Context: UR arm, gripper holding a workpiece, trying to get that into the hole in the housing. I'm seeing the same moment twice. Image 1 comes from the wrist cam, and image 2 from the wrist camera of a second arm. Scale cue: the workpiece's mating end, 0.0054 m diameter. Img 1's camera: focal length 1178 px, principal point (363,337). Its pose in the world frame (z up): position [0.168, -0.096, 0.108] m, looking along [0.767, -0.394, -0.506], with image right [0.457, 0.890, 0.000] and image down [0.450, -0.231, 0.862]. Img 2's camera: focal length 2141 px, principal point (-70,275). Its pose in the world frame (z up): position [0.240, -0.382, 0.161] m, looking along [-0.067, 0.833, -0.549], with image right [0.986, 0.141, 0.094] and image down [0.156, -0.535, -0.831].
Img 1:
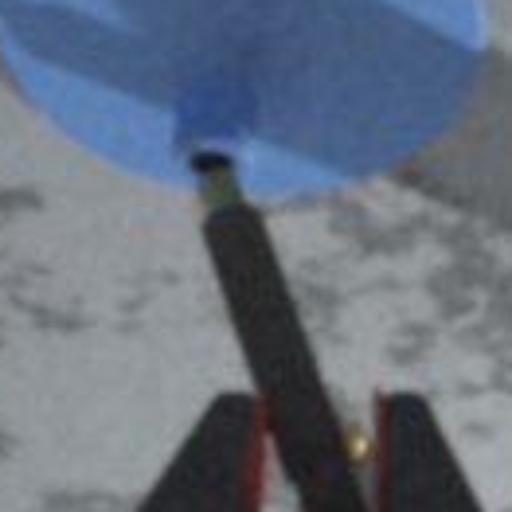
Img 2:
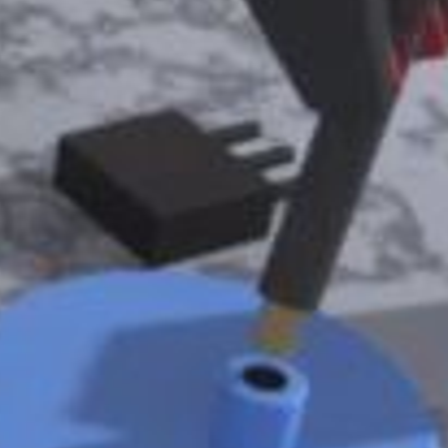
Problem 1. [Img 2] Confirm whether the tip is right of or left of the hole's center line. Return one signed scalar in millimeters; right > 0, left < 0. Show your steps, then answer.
Tip at (267,351), hole at (264,378)
Gap along the axis ≈ 3.2 mm
Pushed straight in, it lands at (262,372)
Its miss has a component of 3.1 px left
Scale that way ≈ 8.37 px/mm
Offset = 3.1 / 8.37 = 0.4 mm
Answer: -0.4

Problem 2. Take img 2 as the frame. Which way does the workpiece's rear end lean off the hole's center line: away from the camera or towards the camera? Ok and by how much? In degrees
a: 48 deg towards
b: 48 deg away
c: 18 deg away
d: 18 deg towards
c
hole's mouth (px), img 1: (211,164)
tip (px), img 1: (216,181)
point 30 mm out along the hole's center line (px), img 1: (194,370)
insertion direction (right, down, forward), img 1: [0.00, -0.86, 0.51]
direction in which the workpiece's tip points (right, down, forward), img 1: [-0.33, -0.82, 0.47]
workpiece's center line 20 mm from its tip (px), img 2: (324,199)
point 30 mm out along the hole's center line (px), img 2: (312,166)
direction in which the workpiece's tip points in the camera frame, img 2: [-0.29, 0.91, 0.29]
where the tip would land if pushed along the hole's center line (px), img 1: (218,161)
